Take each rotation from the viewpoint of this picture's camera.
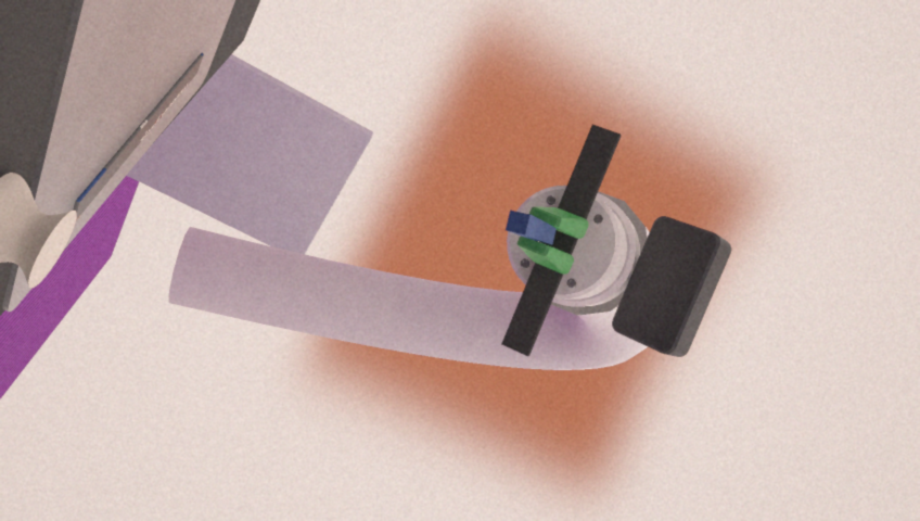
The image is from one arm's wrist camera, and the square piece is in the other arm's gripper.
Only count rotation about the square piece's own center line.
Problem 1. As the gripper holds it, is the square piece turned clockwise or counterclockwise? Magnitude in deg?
counterclockwise, 8.9°
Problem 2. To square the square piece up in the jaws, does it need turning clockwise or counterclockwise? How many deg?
clockwise, 8.9°
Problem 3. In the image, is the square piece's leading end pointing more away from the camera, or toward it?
toward
